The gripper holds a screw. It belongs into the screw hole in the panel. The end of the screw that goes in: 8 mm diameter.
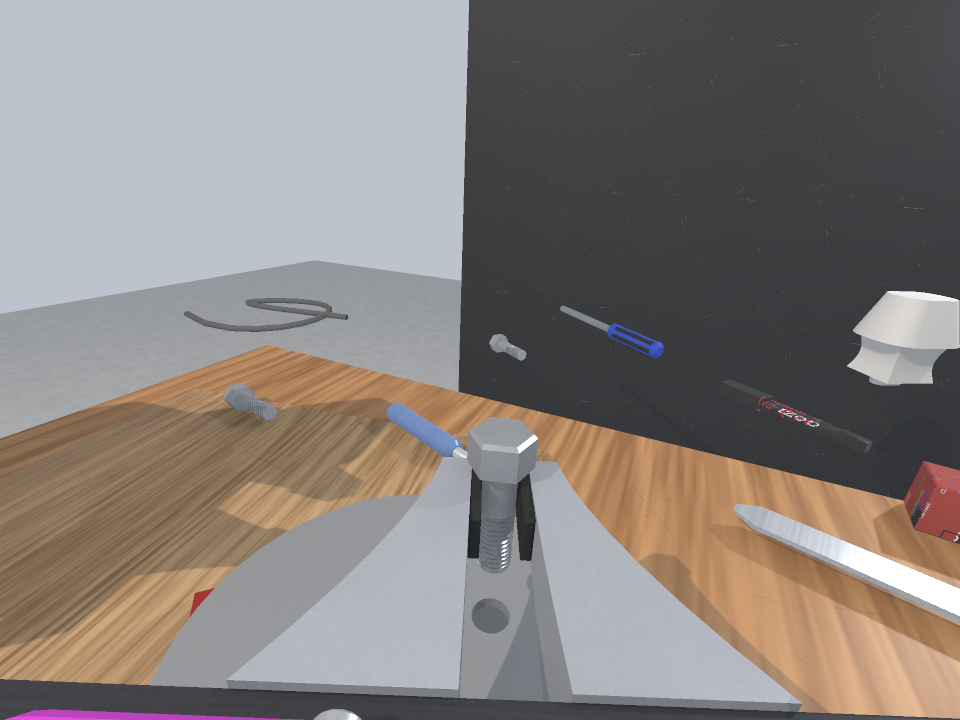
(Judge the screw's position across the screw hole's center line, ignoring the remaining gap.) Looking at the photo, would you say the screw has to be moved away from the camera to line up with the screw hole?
No
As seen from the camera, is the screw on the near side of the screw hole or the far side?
far
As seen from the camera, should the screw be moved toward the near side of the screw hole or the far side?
near
